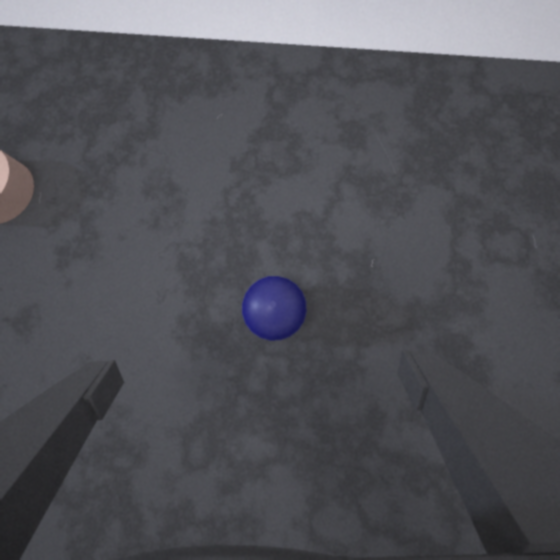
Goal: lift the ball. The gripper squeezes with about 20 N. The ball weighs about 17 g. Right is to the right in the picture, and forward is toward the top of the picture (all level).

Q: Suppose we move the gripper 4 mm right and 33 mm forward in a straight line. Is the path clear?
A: Yes
